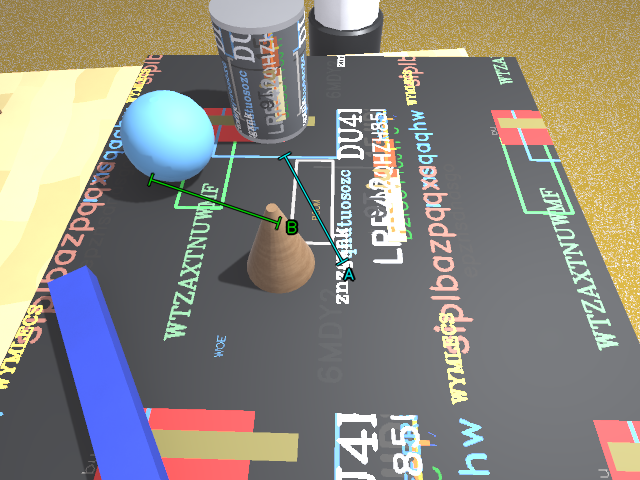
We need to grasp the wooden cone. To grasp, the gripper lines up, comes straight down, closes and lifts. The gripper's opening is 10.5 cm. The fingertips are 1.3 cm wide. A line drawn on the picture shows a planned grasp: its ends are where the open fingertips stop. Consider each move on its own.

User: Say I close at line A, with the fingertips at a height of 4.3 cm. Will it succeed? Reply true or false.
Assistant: false

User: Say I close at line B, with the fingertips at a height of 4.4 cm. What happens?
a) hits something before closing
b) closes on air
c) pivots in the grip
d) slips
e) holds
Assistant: a
